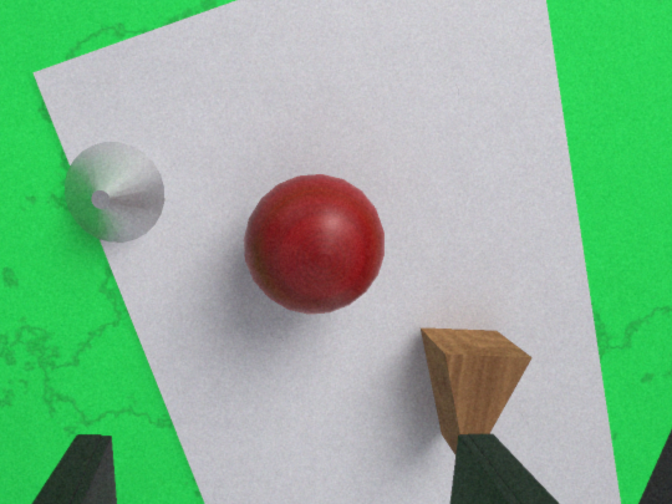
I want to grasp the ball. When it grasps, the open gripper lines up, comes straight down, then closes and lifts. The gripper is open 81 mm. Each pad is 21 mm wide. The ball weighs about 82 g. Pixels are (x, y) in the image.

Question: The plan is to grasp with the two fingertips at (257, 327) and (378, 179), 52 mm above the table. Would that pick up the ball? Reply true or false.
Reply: false
